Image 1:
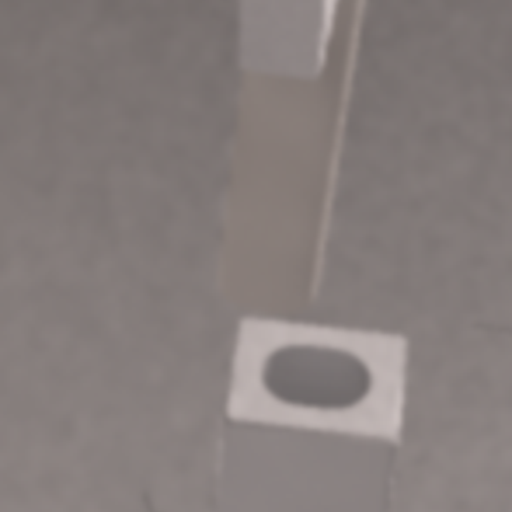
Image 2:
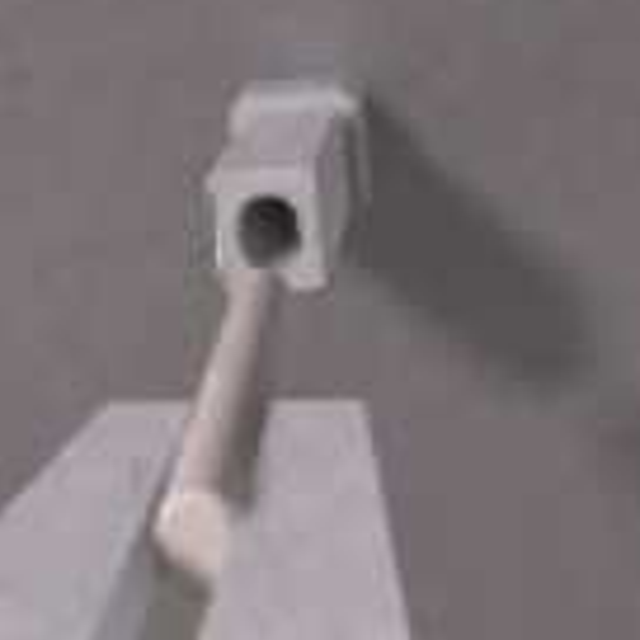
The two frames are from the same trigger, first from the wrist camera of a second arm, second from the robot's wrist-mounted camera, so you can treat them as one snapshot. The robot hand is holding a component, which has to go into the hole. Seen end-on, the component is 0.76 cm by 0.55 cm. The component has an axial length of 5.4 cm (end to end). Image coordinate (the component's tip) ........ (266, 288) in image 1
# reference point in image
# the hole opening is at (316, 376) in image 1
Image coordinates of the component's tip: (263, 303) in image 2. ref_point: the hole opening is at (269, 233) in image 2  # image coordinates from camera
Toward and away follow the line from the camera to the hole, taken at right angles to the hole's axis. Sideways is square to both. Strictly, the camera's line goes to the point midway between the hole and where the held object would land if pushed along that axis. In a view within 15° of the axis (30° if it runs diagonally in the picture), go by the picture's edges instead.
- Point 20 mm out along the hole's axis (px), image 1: (334, 190)
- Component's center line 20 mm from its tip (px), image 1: (293, 102)
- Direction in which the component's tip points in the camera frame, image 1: [-0.08, 0.75, 0.66]
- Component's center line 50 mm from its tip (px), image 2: (203, 522)
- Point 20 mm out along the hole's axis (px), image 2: (241, 299)
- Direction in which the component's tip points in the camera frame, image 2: [-0.05, -0.14, 0.99]
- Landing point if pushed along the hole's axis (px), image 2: (275, 273)
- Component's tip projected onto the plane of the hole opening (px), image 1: (259, 371)
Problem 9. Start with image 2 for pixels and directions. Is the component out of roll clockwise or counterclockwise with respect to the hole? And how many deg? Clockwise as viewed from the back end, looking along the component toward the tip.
Clockwise, 4°
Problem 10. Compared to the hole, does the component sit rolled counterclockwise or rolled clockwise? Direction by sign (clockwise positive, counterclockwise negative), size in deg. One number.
4
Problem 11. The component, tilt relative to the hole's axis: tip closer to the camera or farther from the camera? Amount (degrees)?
Farther, 4°
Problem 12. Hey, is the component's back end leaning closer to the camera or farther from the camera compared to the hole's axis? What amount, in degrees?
Closer, 4°
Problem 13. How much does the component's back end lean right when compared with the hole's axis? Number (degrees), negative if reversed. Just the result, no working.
2
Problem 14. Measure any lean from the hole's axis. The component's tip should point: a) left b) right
b
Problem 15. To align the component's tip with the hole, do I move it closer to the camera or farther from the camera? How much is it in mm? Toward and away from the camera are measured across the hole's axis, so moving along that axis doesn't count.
Closer, 3.9 mm
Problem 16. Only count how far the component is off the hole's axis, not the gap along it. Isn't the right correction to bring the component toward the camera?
Yes
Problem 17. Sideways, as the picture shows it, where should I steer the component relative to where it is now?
Further left
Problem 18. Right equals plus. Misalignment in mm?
2.1 mm
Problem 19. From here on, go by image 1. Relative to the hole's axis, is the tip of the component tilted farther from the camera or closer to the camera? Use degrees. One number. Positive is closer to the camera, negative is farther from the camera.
-3
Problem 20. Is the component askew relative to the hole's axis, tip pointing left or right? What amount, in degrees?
Left, 2°
